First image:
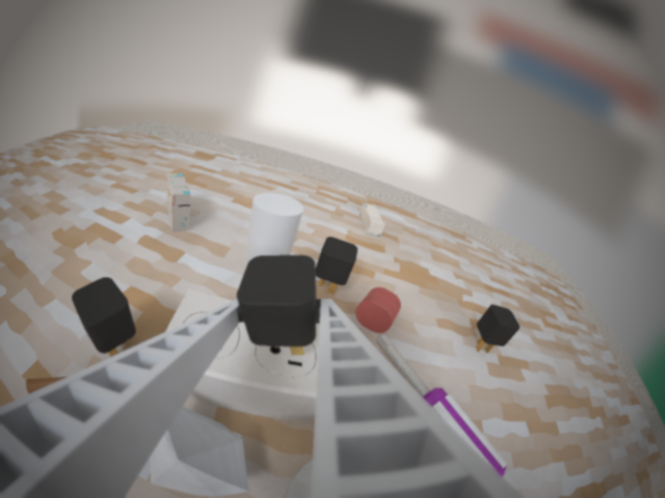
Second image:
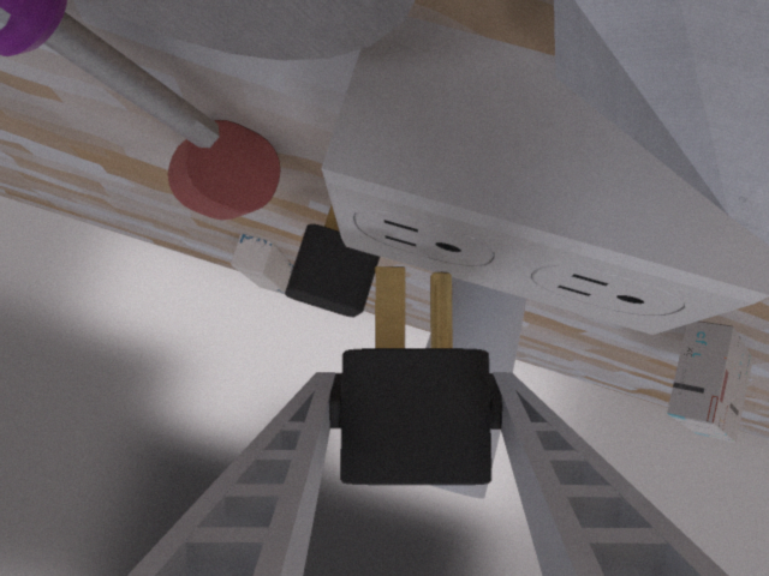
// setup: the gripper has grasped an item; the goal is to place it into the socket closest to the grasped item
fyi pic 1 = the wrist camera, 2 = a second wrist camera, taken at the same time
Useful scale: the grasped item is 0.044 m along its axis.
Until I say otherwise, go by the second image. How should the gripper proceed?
Swing the item's back end 16° left, pivoting on its leading end. Move the item 0.8 mm away from the camera. Then push it straight in.
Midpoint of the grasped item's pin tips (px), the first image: (288, 344)
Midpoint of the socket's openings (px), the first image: (286, 351)
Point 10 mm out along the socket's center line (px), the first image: (289, 340)
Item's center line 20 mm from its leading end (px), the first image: (283, 317)
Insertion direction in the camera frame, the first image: [-0.27, 0.82, 0.50]
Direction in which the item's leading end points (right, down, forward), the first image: [0.01, 0.85, 0.53]
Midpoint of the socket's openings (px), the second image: (422, 240)
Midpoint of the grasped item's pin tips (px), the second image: (414, 273)
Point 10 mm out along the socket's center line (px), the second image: (410, 282)
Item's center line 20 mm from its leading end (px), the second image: (414, 364)
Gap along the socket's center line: 8.0 mm
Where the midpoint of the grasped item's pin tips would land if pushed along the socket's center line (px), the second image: (424, 239)
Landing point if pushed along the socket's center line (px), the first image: (285, 352)
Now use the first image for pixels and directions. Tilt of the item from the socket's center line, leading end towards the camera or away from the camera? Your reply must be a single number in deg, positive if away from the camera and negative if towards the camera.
3
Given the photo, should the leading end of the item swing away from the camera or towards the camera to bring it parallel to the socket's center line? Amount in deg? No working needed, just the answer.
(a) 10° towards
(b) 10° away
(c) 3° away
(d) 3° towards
d
